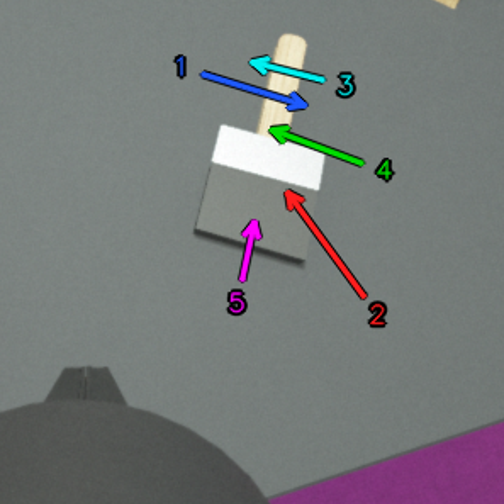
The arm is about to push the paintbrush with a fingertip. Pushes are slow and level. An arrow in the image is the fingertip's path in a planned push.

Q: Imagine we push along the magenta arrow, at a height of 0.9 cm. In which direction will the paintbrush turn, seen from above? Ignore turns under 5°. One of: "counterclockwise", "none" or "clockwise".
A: none
